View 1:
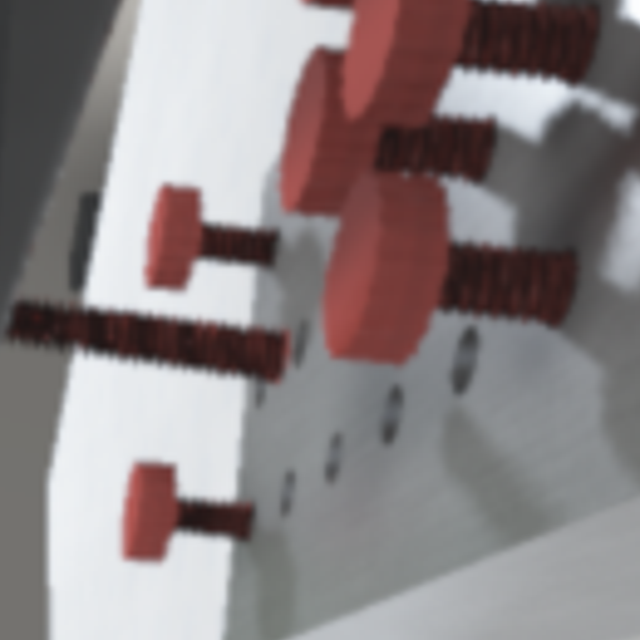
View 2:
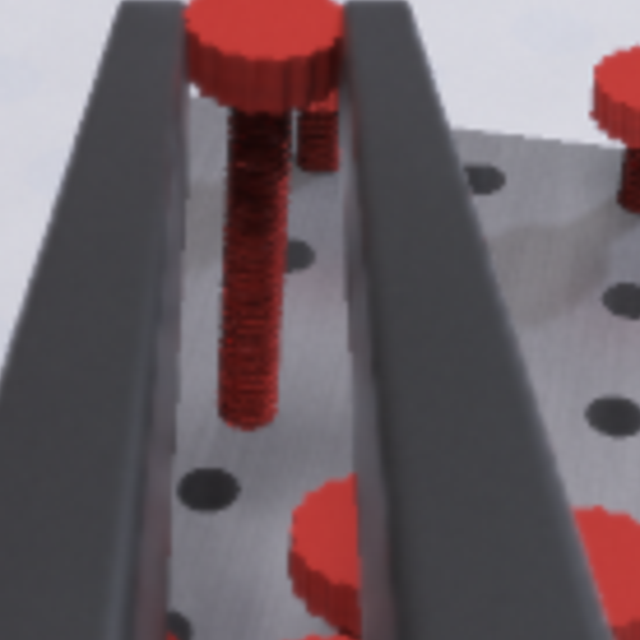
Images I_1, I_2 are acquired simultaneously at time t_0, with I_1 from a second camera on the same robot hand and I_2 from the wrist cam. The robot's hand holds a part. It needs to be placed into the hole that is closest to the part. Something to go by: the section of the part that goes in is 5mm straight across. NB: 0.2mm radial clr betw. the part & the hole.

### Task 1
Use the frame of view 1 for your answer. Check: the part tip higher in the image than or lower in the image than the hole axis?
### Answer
higher
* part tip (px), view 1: (283, 357)
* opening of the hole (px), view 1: (391, 415)
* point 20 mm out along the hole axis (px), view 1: (167, 392)
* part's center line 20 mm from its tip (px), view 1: (56, 326)
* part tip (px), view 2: (246, 412)
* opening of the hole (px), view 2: (208, 489)
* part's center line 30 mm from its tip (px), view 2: (261, 100)
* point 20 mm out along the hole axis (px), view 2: (204, 302)
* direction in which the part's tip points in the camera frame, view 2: [-0.04, 0.86, 0.51]
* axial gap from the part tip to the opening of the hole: 10.4 mm
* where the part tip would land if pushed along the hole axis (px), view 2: (247, 507)
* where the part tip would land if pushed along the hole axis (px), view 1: (400, 369)

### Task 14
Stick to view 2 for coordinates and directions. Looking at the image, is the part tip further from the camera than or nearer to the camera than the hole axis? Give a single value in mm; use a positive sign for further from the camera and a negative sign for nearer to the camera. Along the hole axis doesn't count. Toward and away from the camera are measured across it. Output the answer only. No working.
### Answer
-2.2

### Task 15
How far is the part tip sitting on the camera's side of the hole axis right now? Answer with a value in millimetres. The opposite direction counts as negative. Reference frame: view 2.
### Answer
2.2
